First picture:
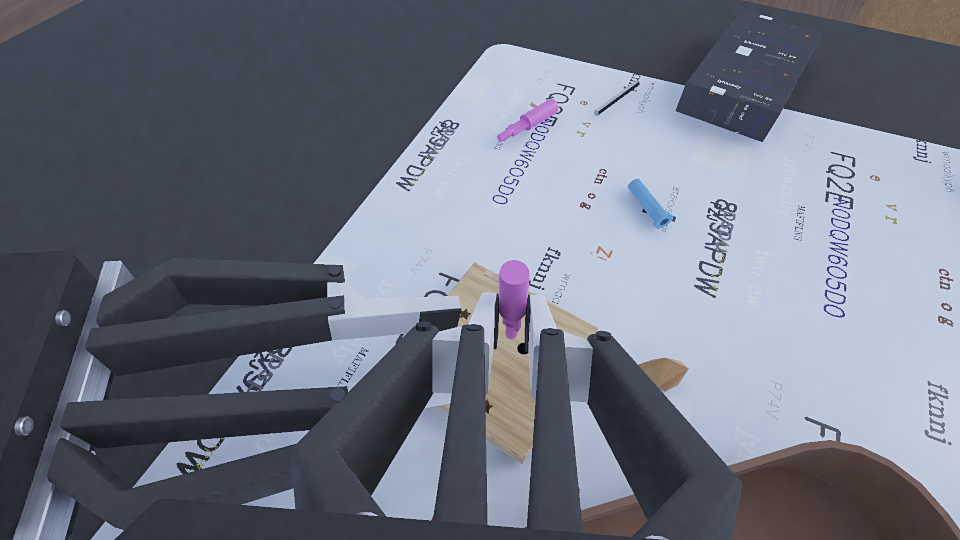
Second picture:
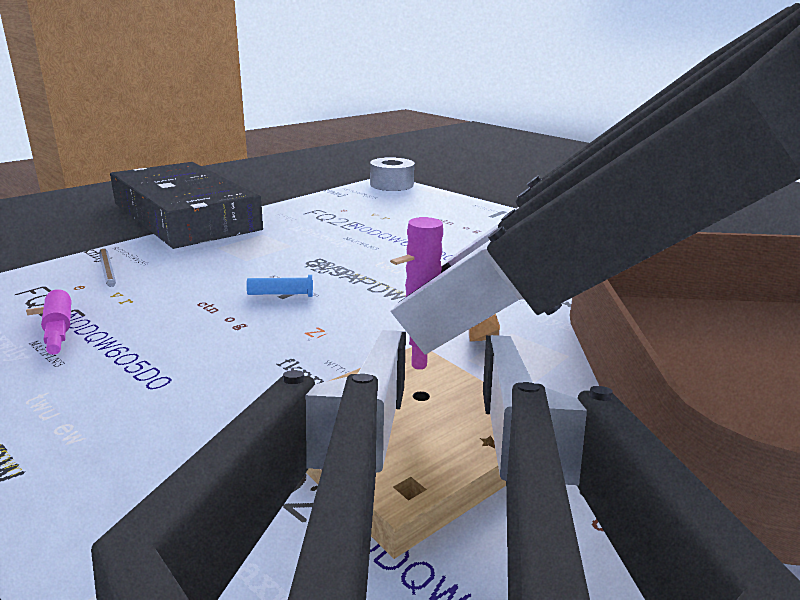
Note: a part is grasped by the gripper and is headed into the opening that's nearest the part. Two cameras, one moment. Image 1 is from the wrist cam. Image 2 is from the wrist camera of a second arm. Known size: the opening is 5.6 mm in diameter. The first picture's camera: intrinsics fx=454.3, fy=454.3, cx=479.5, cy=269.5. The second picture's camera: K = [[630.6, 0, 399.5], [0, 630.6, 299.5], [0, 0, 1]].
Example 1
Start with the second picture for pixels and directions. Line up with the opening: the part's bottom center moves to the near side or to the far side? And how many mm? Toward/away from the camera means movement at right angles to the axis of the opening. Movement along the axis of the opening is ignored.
6.1 mm to the far side
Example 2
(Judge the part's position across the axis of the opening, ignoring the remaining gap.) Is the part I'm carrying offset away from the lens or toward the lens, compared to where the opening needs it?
It's offset toward the lens.
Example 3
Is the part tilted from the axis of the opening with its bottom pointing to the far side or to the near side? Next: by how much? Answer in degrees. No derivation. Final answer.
0°
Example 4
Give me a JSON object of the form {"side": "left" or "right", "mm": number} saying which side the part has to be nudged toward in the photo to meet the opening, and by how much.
{"side": "right", "mm": 1.1}
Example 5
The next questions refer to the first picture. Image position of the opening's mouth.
[523, 348]
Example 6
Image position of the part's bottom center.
[511, 334]
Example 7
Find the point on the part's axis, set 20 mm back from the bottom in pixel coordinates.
[512, 312]
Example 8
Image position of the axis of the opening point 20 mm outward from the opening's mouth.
[525, 329]
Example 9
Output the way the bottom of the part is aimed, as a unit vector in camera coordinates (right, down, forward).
[0.03, 0.55, 0.84]
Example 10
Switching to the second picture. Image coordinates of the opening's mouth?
[421, 396]
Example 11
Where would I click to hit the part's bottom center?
[419, 366]
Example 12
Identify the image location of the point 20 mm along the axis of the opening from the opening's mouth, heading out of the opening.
[423, 346]
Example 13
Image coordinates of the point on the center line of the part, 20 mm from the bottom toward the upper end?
[421, 311]
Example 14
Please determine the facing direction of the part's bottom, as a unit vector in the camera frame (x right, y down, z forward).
[-0.02, 0.90, 0.43]
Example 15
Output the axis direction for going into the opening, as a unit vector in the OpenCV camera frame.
[-0.02, 0.90, 0.43]
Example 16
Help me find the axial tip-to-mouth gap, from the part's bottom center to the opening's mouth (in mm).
16.0
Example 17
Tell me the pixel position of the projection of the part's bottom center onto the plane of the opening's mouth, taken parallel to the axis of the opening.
[417, 406]
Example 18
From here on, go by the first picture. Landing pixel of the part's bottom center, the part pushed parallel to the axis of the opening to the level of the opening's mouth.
[510, 349]
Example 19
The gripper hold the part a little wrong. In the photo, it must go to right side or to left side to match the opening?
Right side
